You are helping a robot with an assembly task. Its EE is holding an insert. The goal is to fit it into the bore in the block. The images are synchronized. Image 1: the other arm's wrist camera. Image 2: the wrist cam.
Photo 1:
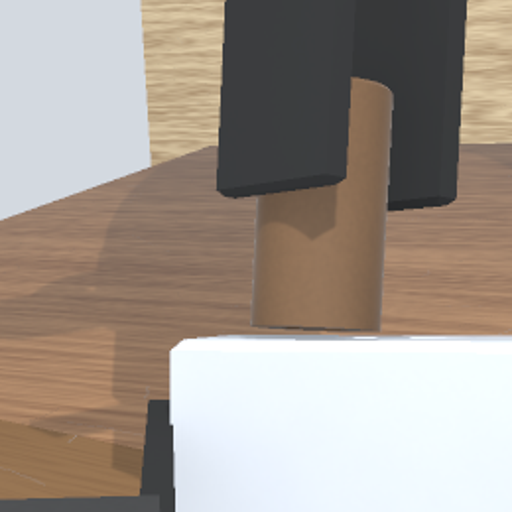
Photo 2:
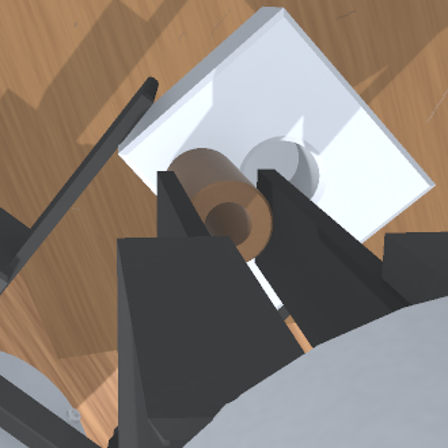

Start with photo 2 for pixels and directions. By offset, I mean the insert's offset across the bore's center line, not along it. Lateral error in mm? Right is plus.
-18.0 mm

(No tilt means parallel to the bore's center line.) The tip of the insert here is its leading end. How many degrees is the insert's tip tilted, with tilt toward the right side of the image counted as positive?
-3.1°

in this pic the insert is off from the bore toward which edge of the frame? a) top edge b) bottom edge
b

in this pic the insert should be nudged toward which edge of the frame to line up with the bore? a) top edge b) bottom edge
a
